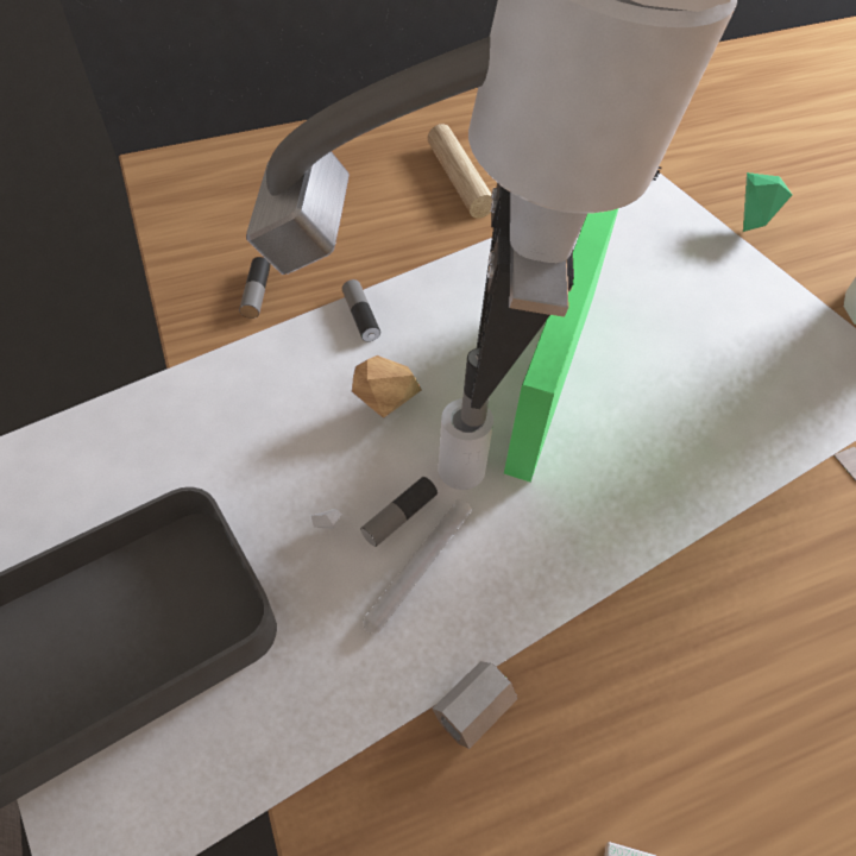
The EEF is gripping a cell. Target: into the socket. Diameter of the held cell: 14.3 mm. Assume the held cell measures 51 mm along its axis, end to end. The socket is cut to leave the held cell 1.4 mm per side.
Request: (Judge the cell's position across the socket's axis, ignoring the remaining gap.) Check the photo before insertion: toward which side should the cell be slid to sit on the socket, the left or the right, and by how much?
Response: The left, 3.2 mm
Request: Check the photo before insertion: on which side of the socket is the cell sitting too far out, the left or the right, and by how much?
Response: The right, 3.2 mm
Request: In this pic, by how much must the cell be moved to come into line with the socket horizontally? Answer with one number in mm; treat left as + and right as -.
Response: +3.2 mm
